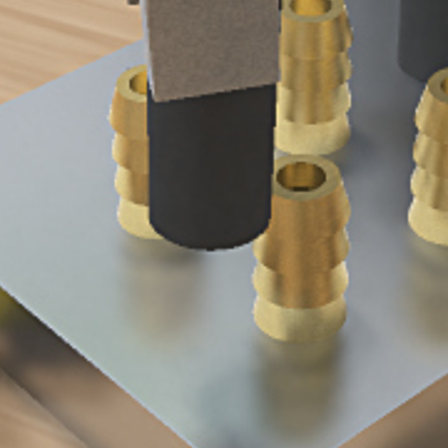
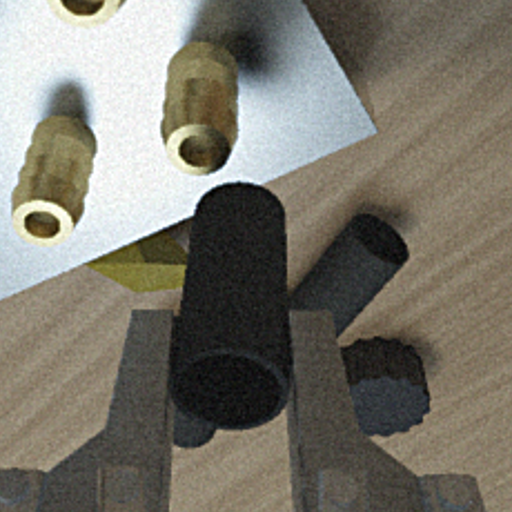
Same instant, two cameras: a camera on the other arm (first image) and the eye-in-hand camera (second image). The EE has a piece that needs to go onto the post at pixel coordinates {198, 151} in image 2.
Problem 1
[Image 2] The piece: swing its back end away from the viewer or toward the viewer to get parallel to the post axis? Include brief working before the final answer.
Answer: If it were straight, the piece would be seen about 41° from end-on
It's seen about 38° from end-on
Its back end leans 41 - 38 = 3° toward the viewer, so its leading end points away from the viewer
Final answer: Away
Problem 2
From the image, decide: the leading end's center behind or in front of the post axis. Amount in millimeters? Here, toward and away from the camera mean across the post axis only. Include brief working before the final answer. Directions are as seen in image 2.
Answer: Image 2: leading end at [239, 218], post at [198, 151]
Image 1: leading end at [209, 216], post at [301, 176]
Let g be the gap along the axis, d the offset away from image 2's camera, and s the offset to the right in image 2
s ≈ 8.4 mm
In image 2 it looks 13.4 mm out along the axis: 0.6 g + 0.8 d - 0.04 s = 13.4
In image 1 it looks -6.2 mm out along the axis: 0.81 g - 0.13 d - 0.58 s = -6.2
Solving: g = 1.0 mm, d = 16.4 mm
Final answer: Behind, 16.4 mm
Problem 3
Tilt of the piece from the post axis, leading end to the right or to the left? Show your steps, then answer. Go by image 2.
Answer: Leading end at [239, 218]
30 mm back along its center line: [232, 322]
If it were straight, that would be at [241, 330]
The difference has a component of 8.9 px to the left
At about 5.67 px/mm, that's 8.9 / 5.67 = 1.6 mm
Its back end leans asin(1.6 / 30) = 3° that way, so its leading end points to the right
Final answer: Right
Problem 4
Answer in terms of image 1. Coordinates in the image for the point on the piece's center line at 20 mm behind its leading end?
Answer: [212, 105]
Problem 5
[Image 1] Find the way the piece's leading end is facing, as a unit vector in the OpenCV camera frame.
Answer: [0.00, 0.80, 0.60]
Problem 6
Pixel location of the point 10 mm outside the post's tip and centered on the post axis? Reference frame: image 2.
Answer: [197, 183]
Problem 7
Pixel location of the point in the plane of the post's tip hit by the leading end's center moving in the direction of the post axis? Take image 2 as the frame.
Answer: [239, 215]
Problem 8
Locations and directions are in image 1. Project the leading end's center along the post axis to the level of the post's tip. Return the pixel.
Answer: [209, 221]
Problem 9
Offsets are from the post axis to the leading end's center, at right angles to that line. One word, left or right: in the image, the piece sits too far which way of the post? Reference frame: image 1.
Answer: left
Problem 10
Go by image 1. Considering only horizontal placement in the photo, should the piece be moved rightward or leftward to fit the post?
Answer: It should be moved rightward.
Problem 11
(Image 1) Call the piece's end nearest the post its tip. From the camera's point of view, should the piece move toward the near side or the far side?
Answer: Toward the far side.
